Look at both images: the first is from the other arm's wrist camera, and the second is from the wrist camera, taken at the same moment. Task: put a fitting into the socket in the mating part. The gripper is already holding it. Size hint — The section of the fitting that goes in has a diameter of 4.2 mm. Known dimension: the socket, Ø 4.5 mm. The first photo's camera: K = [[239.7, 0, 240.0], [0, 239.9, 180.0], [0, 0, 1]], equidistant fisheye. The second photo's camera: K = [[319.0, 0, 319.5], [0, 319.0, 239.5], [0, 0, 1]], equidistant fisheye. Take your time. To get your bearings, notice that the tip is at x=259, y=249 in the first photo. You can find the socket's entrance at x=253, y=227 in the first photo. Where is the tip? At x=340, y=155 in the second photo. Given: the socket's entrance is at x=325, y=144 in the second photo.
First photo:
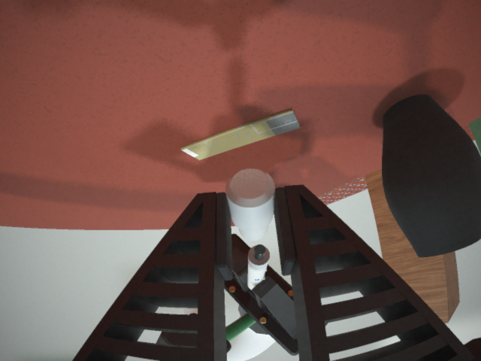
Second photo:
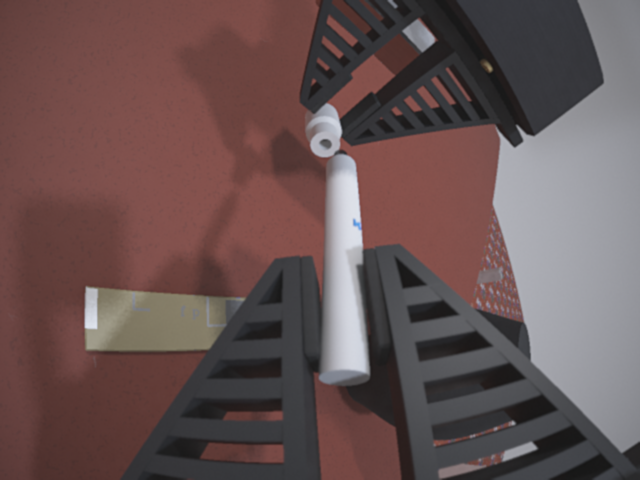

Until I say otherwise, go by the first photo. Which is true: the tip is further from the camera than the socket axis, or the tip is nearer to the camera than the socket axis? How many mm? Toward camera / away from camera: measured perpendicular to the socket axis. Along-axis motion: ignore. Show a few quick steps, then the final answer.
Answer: The first photo: tip at x=259, y=249, socket at x=253, y=227
The second photo: tip at x=340, y=155, socket at x=325, y=144
Let g be the gap along the axis, d the offset away from the first photo's camera, and s the offset to the right in the first photo
s ≈ 1.8 mm
In the first photo it looks 8.2 mm out along the axis: 0.47 g - 0.88 d + 0.02 s = 8.2
In the second photo it looks 3.8 mm out along the axis: 0.48 g + 0.57 d + 0.67 s = 3.8
Solving: g = 10.0 mm, d = -3.9 mm
So: 3.9 mm nearer
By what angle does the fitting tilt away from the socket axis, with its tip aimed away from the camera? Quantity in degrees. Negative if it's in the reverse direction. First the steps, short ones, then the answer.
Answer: Tip at x=259, y=249
50 mm back along its center line: x=255, y=278
If it were straight, that would be at x=260, y=283
The difference has a component of 5.3 px further from the camera
At about 1.71 px/mm, that's 5.3 / 1.71 = 3.1 mm
Its tail end leans asin(3.1 / 50) = 4° that way, so its tip points nearer to the camera
So: -4
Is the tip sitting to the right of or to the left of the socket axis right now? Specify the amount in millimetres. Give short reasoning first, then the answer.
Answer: Tip at x=259, y=249, socket at x=253, y=227
Gap along the axis ≈ 10.0 mm
Pushed straight in, it lands at x=259, y=237
Its miss has a component of 5.5 px to the right
Scale that way ≈ 3.03 px/mm
Offset = 5.5 / 3.03 = 1.8 mm
So: 1.8 mm right
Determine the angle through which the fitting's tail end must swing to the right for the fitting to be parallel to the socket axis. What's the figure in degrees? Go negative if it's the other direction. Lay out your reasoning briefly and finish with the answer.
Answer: Tip at x=259, y=249
50 mm back along its center line: x=255, y=278
If it were straight, that would be at x=260, y=283
The difference has a component of 5.4 px to the left
At about 1.82 px/mm, that's 5.4 / 1.82 = 3.0 mm
Its tail end leans asin(3.0 / 50) = 3° that way, so its tip points to the right
So: 3
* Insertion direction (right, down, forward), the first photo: [-0.08, -0.63, -0.77]
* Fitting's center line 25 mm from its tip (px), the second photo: x=342, y=207
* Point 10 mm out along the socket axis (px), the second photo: x=327, y=160
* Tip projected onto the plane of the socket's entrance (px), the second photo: x=337, y=140
